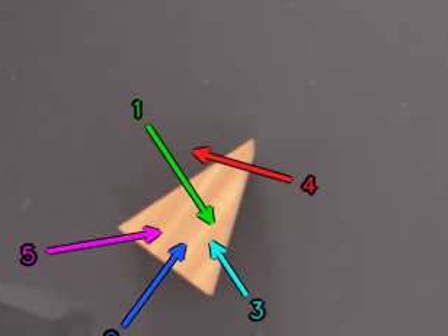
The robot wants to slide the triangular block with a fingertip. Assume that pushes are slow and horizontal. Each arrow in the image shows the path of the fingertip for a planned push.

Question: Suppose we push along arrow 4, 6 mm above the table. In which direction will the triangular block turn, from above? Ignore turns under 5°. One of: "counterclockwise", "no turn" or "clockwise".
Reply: counterclockwise
